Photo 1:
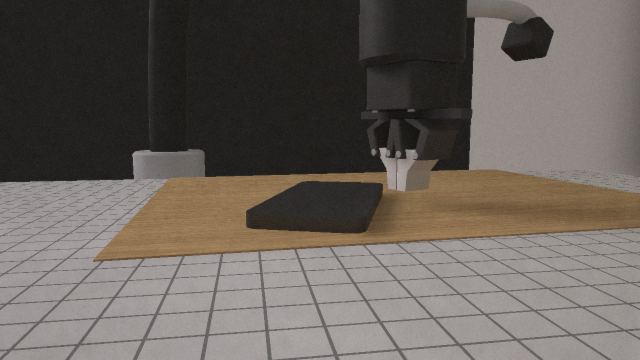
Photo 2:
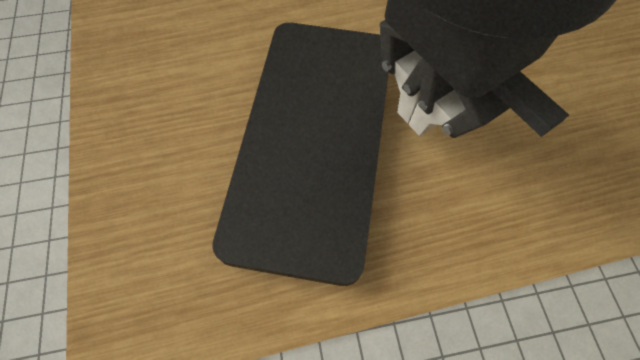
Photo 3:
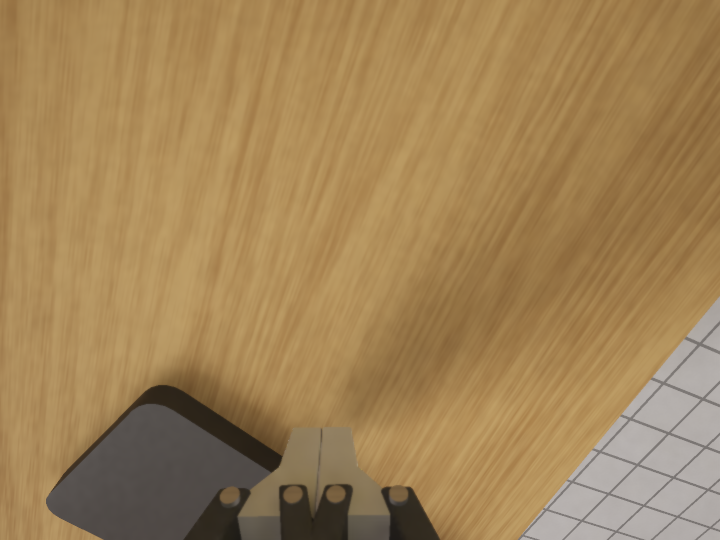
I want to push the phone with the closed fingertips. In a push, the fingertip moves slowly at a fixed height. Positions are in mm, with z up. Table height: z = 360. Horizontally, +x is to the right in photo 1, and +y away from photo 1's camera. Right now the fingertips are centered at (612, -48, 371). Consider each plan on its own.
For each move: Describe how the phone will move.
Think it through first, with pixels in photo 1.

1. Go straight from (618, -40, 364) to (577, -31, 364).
Center of mass: (326, 201)
Path: (413, 196) to (354, 194)
Looking along the push, its line passes 28 mm right of the center of mass.
Pushing on the right turns it counterclockwise.
Answer: It slides, and turns counterclockwise by about 20° (seen from above).

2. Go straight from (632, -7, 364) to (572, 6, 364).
Center of mass: (326, 201)
Path: (423, 189) to (345, 187)
Looking along the push, its line passes 64 mm right of the center of mass.
Pushing on the right turns it counterclockwise.
Answer: It slides, and turns counterclockwise by about 25° (seen from above).

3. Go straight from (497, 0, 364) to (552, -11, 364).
Center of mass: (326, 201)
Path: (251, 189) to (319, 190)
Looking along the push, its line passes 44 mm left of the center of mass.
Pushing on the left turns it clockwise.
Answer: It slides, and turns clockwise by about 20° (seen from above).

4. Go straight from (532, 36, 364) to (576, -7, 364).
Center of mass: (326, 201)
Path: (297, 183) to (350, 190)
Looking along the push, its line passes 49 mm left of the center of mass.
Pushing on the left turns it clockwise.
Answer: It slides, and turns clockwise by about 20° (seen from above).

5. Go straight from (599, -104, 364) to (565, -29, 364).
Center of mass: (326, 201)
Path: (403, 215) to (338, 194)
Looking along the push, its line passes 19 mm right of the center of mass.
Pushing on the right turns it counterclockwise.
Answer: It slides, and turns counterclockwise by about 10° (seen from above).
